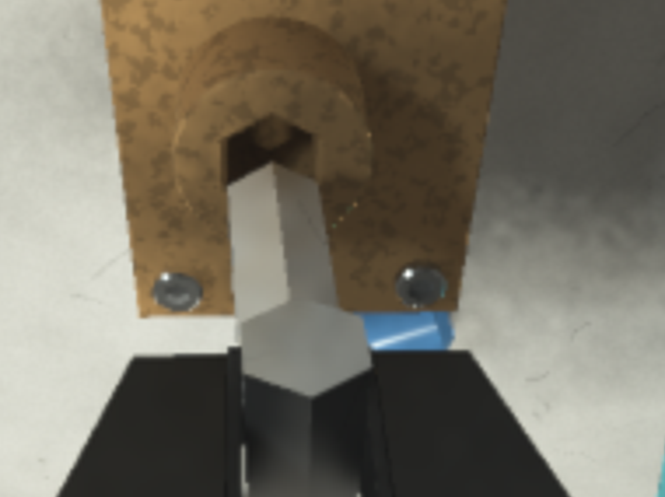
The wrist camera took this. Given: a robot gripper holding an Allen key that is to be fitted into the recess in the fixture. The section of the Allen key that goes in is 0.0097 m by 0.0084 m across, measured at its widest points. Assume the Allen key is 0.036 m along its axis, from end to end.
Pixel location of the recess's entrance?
(271, 165)

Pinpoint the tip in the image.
(271, 201)

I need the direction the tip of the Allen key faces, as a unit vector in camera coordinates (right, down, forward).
[-0.04, -0.72, 0.69]

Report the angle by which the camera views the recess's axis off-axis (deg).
32 degrees

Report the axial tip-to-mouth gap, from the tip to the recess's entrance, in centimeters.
0.64 cm

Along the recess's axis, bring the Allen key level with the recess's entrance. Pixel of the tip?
(270, 165)

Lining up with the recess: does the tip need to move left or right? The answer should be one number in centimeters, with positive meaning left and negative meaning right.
-0.01

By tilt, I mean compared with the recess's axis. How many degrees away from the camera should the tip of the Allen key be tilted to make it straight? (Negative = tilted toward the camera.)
2°

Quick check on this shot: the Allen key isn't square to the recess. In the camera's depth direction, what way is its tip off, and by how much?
Toward the camera, 2°

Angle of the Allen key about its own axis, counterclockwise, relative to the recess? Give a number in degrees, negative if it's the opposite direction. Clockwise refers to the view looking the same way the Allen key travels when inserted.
0

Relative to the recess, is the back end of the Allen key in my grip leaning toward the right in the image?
Yes

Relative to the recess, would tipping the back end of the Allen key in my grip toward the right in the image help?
No

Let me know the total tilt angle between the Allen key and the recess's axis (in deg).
3 degrees
